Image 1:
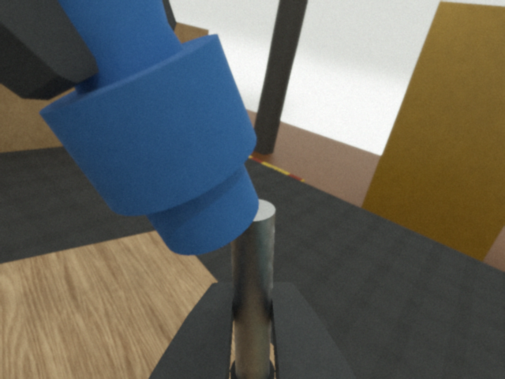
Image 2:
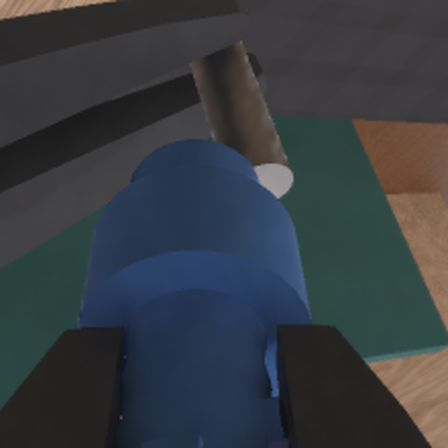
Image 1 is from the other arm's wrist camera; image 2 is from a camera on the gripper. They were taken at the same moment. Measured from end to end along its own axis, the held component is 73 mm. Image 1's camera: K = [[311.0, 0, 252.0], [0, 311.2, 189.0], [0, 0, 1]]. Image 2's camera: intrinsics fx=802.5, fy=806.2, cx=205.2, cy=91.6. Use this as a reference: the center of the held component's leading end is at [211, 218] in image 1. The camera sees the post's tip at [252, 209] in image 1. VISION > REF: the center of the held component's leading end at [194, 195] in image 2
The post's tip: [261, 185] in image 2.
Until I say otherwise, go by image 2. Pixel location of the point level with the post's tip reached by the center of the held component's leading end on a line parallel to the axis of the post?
[189, 176]

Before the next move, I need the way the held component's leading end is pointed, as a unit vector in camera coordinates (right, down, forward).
[-0.01, -0.47, 0.88]

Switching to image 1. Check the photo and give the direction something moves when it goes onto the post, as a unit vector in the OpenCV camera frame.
[0.00, 0.90, 0.43]

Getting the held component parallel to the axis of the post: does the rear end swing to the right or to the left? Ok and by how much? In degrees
20° right

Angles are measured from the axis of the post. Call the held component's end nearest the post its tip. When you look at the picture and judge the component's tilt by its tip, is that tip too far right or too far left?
The tip is too far right.

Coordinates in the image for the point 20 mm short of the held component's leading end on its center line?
[171, 142]

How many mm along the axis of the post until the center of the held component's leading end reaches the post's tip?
4 mm

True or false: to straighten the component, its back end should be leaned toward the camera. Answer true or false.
false

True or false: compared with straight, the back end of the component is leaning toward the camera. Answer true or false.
true

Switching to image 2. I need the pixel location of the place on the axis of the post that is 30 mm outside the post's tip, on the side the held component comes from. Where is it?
[312, 331]

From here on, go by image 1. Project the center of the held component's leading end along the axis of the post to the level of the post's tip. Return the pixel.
[212, 233]

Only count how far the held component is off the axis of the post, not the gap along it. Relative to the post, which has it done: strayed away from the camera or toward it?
toward

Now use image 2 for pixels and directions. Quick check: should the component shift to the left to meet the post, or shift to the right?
It should shift to the right.

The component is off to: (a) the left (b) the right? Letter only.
a
